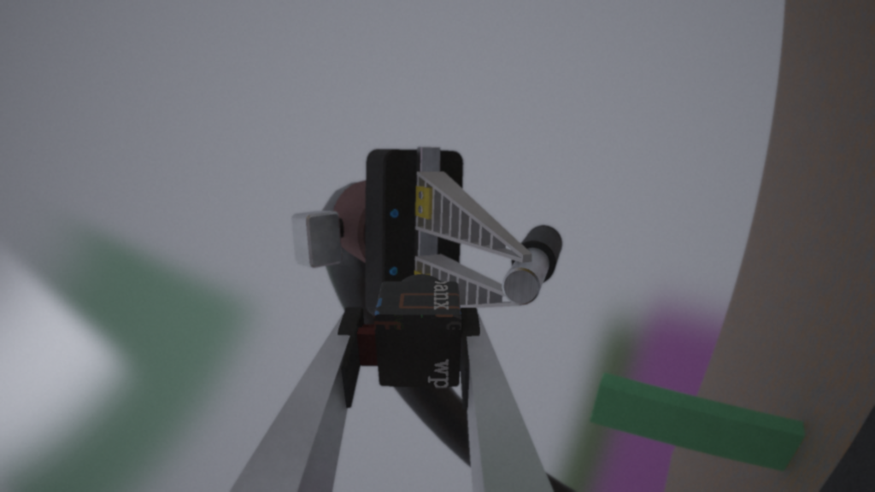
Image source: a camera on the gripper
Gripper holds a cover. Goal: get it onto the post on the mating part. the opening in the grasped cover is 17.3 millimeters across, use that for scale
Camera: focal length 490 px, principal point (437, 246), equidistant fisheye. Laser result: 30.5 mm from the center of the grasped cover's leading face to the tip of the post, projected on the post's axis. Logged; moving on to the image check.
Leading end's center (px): (421, 299)
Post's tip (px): (520, 287)
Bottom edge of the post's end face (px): (519, 303)
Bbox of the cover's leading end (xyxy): [393, 274, 449, 323]
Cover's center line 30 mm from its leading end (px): (418, 344)
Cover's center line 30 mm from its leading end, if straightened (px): (389, 325)
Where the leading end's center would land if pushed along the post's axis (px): (445, 279)
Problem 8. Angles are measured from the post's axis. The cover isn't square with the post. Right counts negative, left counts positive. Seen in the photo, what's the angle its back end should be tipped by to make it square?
17°
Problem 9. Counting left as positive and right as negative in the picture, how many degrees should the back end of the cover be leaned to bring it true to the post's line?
17°
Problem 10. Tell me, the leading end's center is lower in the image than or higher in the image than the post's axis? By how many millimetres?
Higher, 0.9 mm
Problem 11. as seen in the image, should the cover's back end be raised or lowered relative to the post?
it should be raised.
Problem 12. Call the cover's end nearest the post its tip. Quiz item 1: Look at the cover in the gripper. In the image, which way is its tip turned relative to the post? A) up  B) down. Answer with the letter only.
A
